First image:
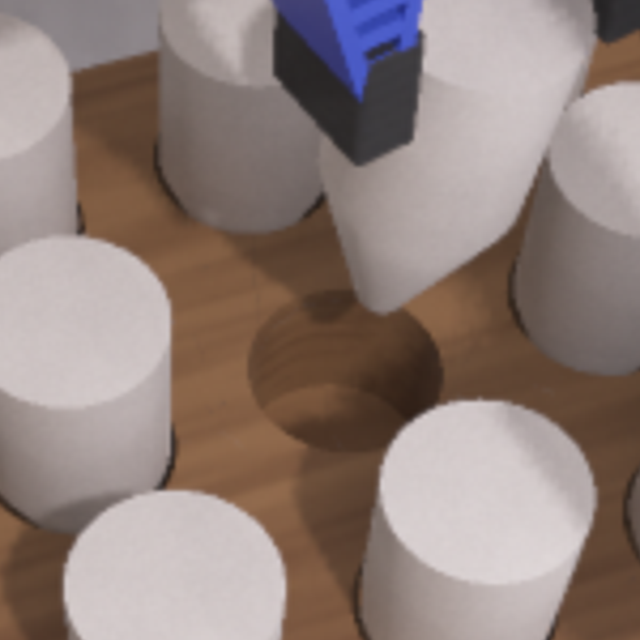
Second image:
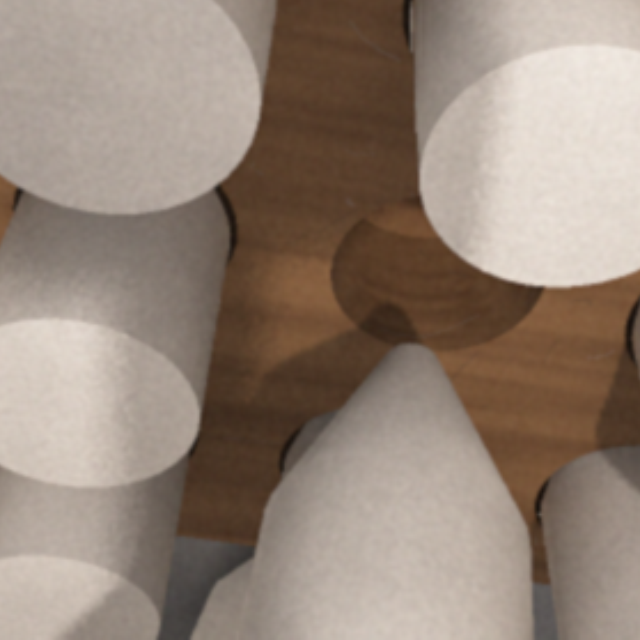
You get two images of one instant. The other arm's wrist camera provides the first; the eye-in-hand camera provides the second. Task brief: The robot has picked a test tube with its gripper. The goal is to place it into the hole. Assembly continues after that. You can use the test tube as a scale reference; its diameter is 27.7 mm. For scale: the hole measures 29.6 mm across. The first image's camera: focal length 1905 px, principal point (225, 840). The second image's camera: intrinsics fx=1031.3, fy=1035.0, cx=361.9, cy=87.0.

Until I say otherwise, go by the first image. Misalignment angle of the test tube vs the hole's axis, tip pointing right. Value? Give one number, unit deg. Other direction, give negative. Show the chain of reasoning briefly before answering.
Tip at (379, 293)
50 mm back along its center line: (473, 25)
If it were straight, that would be at (423, 22)
The difference has a component of 49.3 px right
At about 8.38 px/mm, that's 49.3 / 8.38 = 5.9 mm
Its rear end leans asin(5.9 / 50) = 7° that way, so its tip points left
Answer: -7
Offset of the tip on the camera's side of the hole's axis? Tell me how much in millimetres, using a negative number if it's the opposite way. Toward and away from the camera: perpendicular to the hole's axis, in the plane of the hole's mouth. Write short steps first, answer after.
The first image: tip at (379, 293), hole at (345, 369)
The second image: tip at (411, 364), hole at (438, 277)
Let g be the gap along the axis, d the offset away from the first image's camera, and s the offset to the right in the first image
s ≈ 3.2 mm
In the first image it looks 11.2 mm out along the axis: 0.6 g + 0.8 d - 0.01 s = 11.2
In the second image it looks -4.0 mm across the axis (right is positive): -0.72 d - 0.69 s = -4.0
Solving: g = 15.4 mm, d = 2.5 mm
Answer: -2.5
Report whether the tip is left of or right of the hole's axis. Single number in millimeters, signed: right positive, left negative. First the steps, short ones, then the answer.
Tip at (379, 293), hole at (345, 369)
Gap along the axis ≈ 15.4 mm
Pushed straight in, it lands at (368, 359)
Its miss has a component of 21.5 px right
Scale that way ≈ 6.64 px/mm
Offset = 21.5 / 6.64 = 3.2 mm
Answer: +3.2
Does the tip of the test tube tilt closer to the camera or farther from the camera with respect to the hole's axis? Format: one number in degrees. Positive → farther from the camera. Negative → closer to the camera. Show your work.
If it were straight, the test tube would be seen about 39° from end-on
It's seen about 41° from end-on
Its rear end leans 41 - 39 = 2° farther from the camera, so its tip points closer to the camera
Answer: -2
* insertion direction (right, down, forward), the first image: [-0.03, 0.38, 0.92]
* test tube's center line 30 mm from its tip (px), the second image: (390, 585)
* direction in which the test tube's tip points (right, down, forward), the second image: [0.11, -0.50, 0.86]
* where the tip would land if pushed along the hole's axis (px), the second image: (408, 275)
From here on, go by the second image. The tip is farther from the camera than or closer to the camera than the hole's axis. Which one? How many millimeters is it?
closer, 0.5 mm
